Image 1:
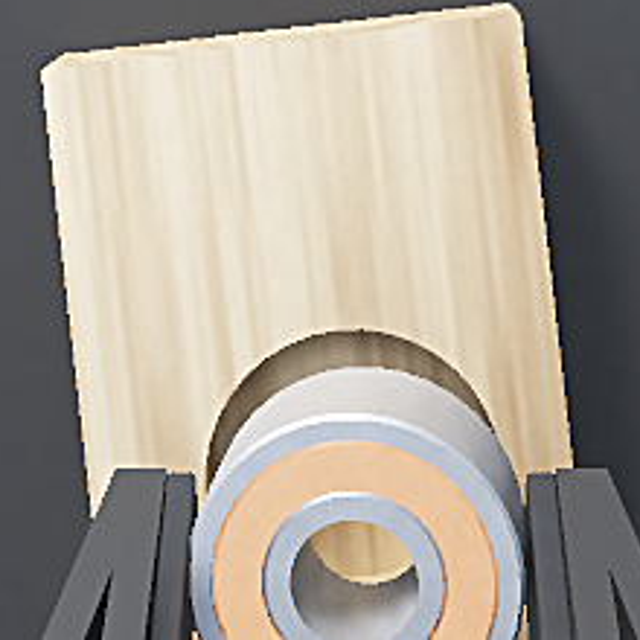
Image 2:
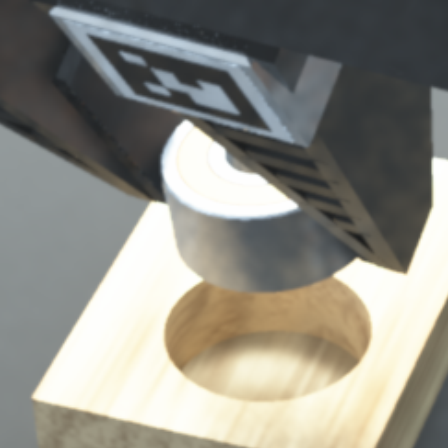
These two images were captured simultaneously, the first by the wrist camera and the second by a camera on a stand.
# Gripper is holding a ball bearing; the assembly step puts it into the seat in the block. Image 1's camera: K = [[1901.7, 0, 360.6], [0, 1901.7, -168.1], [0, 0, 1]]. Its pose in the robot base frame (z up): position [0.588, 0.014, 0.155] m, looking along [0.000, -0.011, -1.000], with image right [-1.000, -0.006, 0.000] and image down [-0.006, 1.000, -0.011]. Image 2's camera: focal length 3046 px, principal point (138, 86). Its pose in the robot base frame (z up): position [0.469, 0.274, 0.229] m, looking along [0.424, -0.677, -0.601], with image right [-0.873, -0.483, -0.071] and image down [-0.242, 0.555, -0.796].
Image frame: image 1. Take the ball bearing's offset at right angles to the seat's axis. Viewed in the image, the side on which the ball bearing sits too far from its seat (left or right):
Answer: Right
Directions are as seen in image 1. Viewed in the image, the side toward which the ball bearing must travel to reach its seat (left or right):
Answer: Left
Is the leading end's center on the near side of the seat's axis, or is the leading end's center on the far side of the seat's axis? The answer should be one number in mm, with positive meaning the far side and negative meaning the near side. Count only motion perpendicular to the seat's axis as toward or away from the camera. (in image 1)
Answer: -1.4
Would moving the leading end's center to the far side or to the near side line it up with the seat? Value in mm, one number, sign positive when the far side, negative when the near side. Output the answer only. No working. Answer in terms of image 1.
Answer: 1.4
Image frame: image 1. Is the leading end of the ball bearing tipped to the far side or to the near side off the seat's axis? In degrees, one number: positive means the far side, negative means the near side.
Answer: -2
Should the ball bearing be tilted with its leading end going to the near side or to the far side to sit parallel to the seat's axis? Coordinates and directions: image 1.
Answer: far side
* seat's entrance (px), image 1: (353, 478)
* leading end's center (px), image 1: (367, 523)
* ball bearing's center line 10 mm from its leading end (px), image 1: (354, 583)
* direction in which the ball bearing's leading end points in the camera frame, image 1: [0.09, -0.02, 1.00]
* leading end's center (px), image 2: (276, 226)
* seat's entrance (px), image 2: (267, 330)
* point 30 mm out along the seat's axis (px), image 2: (254, 109)
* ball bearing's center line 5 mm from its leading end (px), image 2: (269, 188)
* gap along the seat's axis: 13.8 mm
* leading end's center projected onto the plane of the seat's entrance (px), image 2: (281, 324)
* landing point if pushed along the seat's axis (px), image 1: (366, 459)
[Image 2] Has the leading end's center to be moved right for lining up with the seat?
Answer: no
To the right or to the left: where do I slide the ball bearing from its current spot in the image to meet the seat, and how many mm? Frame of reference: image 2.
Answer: To the left, 1.6 mm
